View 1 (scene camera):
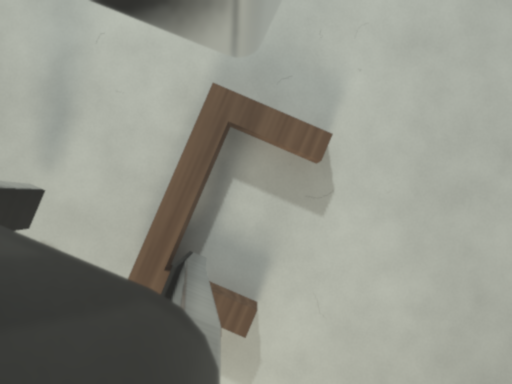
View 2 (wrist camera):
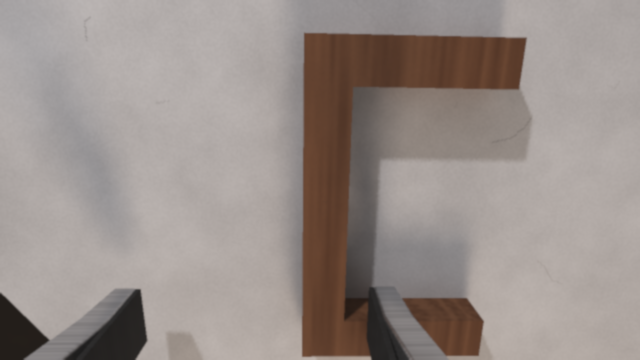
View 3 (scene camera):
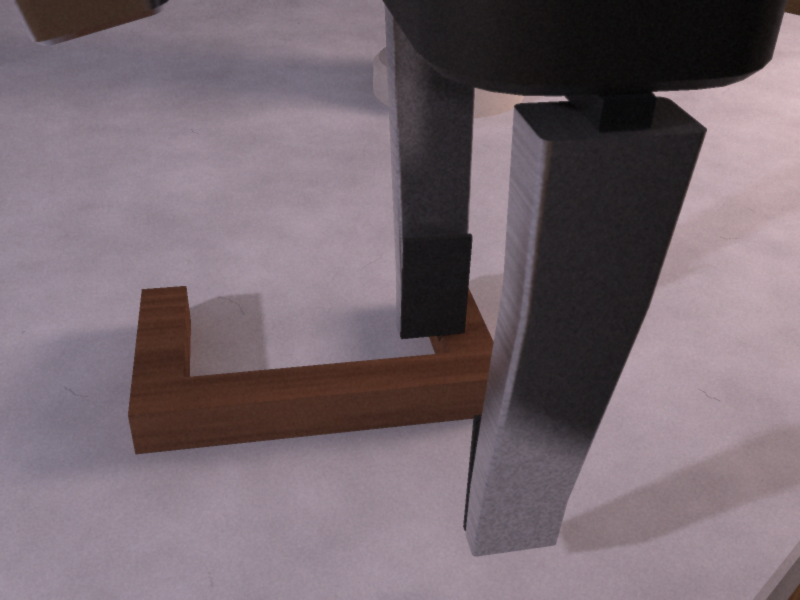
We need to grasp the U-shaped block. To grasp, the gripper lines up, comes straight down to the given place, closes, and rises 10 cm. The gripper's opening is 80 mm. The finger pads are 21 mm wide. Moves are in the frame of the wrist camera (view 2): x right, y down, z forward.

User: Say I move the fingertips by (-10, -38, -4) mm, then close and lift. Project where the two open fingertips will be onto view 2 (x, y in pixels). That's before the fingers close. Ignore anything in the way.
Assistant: (109, 210) and (339, 210)

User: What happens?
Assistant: A finger hits the U-shaped block on the way in.

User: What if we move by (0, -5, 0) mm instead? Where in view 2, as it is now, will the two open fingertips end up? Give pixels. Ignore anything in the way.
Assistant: (144, 301) and (367, 300)

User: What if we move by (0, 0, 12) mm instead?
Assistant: (159, 303) and (363, 302)

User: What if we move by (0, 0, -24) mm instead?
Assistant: (104, 346) and (378, 342)
